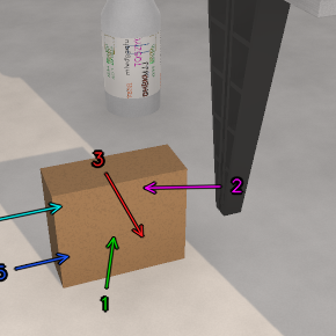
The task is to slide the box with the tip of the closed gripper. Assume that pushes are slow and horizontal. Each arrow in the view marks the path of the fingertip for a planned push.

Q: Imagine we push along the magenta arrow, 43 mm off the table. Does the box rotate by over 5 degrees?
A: No
